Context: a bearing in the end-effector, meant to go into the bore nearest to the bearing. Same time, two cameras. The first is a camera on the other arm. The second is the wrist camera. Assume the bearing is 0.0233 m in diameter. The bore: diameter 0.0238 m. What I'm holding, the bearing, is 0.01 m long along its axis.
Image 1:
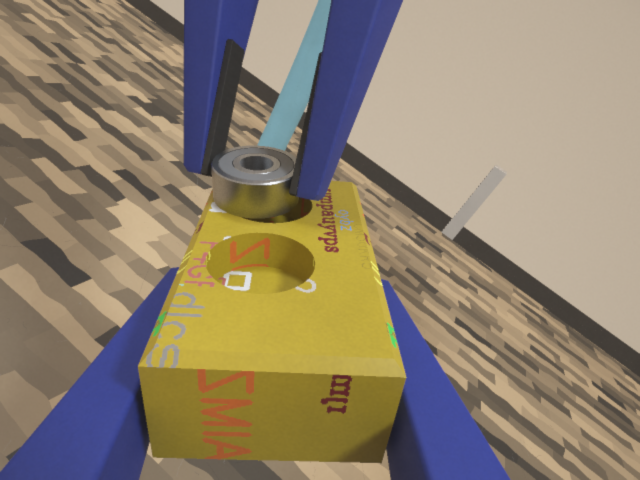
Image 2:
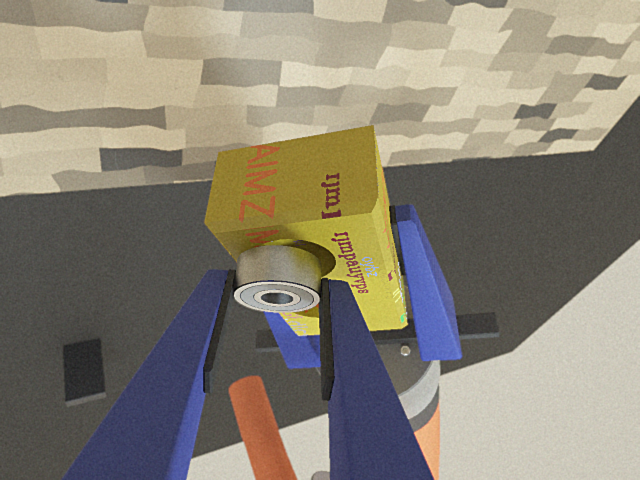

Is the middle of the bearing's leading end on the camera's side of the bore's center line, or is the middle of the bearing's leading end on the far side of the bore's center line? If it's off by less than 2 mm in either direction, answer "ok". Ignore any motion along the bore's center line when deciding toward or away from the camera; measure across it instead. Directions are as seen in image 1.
ok
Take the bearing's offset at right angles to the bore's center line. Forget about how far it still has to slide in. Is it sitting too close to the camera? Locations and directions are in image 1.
No
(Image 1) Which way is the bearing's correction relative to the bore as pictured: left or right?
Right
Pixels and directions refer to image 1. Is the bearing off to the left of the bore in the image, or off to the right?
It's off to the left.
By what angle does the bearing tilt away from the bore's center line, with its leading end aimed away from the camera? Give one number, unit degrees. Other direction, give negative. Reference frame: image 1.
+4
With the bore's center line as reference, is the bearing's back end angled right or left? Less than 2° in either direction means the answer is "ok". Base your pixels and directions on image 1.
ok
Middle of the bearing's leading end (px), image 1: [256, 195]
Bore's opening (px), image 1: [269, 202]
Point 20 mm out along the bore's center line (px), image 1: [272, 130]
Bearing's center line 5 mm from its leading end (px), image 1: [256, 179]
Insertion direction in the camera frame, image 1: [-0.10, 0.85, 0.51]
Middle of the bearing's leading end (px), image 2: [279, 264]
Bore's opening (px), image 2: [293, 262]
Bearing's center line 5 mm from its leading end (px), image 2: [278, 281]
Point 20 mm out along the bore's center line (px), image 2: [289, 330]
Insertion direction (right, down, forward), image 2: [0.02, -0.84, 0.54]
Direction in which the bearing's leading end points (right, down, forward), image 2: [0.02, -0.88, 0.48]
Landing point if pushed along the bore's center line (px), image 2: [279, 261]
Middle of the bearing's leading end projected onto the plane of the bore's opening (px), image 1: [256, 199]
